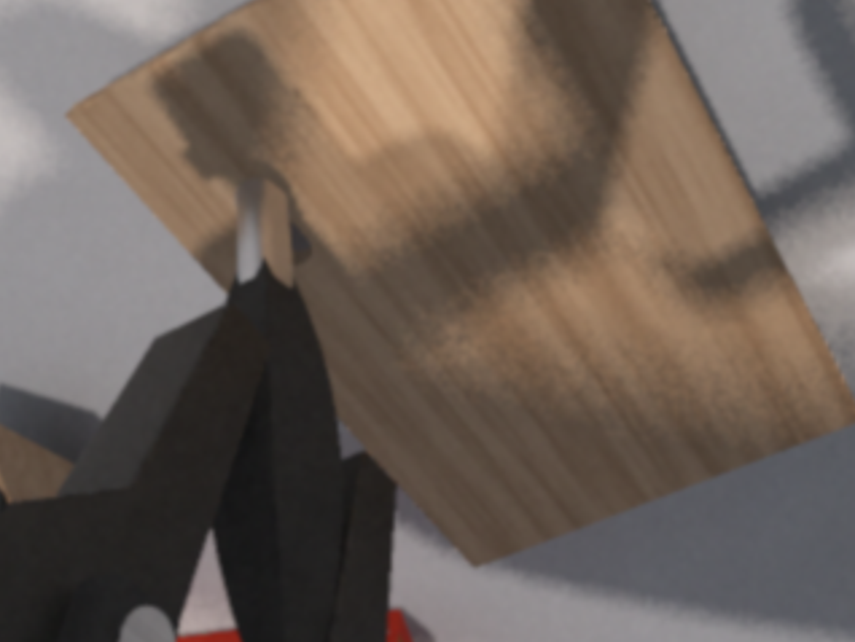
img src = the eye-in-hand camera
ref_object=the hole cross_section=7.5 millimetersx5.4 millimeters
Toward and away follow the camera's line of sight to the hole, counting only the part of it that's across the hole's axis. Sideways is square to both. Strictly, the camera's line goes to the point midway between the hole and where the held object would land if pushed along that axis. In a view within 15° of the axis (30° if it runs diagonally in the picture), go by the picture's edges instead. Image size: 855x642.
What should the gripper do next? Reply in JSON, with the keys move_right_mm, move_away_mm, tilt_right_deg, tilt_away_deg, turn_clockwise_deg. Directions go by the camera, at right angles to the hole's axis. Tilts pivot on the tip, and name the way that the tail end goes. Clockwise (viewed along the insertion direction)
{"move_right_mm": 4.5, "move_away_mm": 8.3, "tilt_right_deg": -18, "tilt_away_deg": -12, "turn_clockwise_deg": 0}
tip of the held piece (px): (261, 194)
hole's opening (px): (285, 242)
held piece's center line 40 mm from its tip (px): (279, 536)
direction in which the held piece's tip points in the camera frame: [-0.21, -0.72, 0.66]
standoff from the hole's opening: 4 mm
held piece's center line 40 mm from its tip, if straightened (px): (151, 463)
